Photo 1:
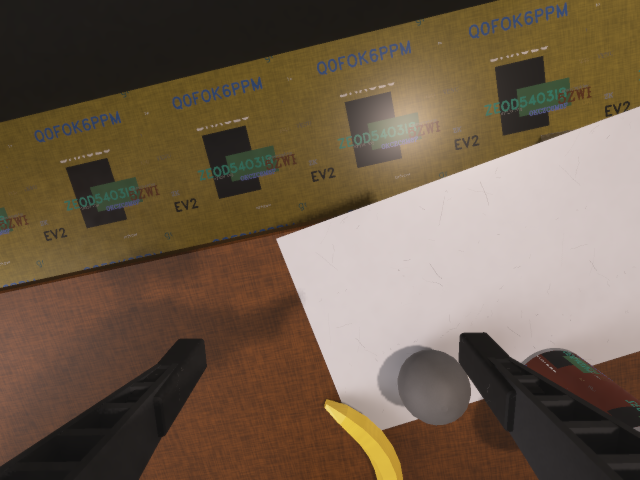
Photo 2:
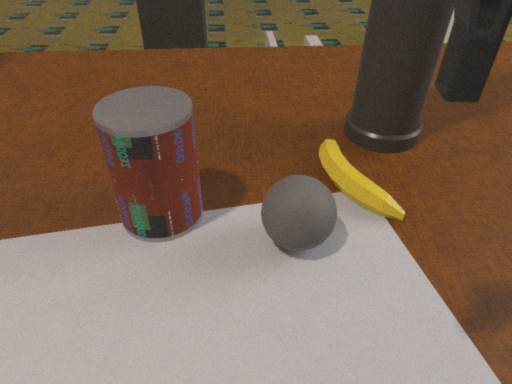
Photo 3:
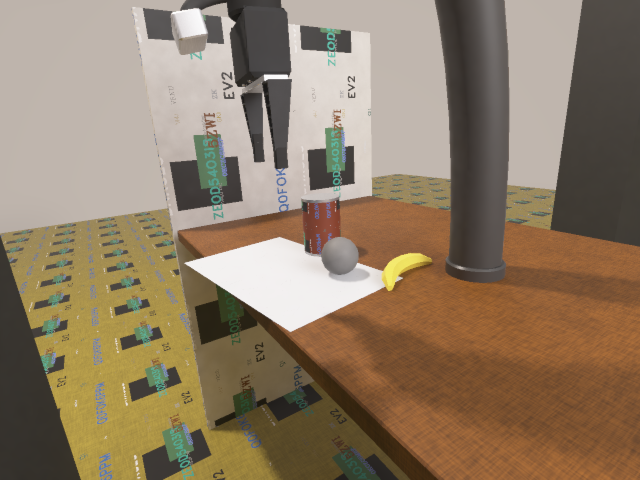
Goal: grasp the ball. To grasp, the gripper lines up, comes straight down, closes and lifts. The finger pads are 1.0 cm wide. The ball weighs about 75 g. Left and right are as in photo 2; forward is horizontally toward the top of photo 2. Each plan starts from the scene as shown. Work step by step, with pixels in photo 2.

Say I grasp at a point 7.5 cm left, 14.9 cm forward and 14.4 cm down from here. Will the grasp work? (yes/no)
Open fingertips: [244, 176] and [360, 184]
Their height above the table: 5.4 cm
Way in: clear.
The fingers overlap it by 0.7 cm from their tips.
They meet a corner or a slope.
That's too steep for friction to hold.
Answer: no

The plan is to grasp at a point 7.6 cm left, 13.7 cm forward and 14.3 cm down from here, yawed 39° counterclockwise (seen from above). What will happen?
Open fingertips: [251, 211] and [345, 171]
Their height above the table: 5.4 cm
Way in: clear.
The fingers overlap it by 0.8 cm from their tips.
They meet a corner or a slope.
That's too steep for friction to hold.
Answer: It slips out of the fingers as they lift.

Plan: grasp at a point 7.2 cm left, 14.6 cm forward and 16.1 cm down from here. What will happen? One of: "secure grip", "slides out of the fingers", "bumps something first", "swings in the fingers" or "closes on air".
Open fingertips: [248, 195] and [361, 203]
Their height above the table: 3.7 cm
Way in: clear.
The fingers overlap it by 2.5 cm from their tips.
Width at the pads: 5.8 cm
Once gripped, the pads press on it about 20° from head-on.
Weight: about 75 g
Center of mass: [298, 212], 1.1 cm horizontally from the middle of where it's gripped
The pads can hold that.
Answer: secure grip
